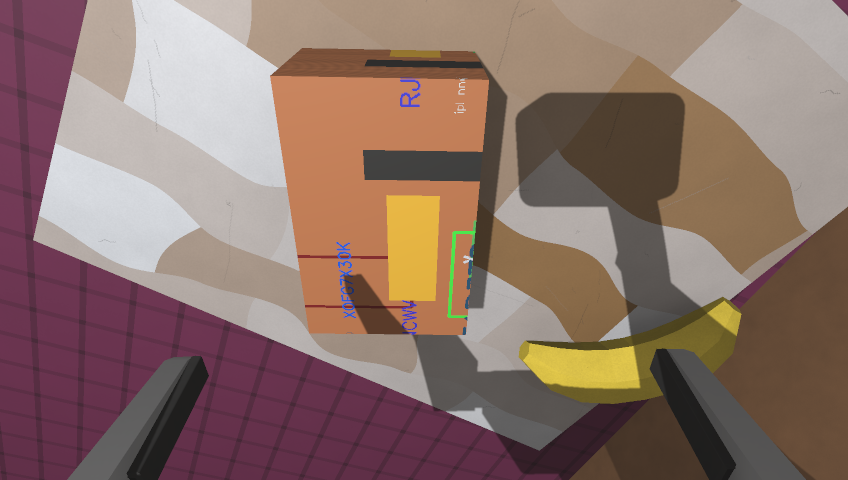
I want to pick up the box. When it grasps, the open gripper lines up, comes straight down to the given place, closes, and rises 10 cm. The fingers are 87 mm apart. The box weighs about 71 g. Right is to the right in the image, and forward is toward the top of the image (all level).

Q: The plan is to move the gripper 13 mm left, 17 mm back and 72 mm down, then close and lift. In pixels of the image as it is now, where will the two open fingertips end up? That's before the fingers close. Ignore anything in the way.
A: [261, 241] and [513, 237]

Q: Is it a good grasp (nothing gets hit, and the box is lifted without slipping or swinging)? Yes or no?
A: No
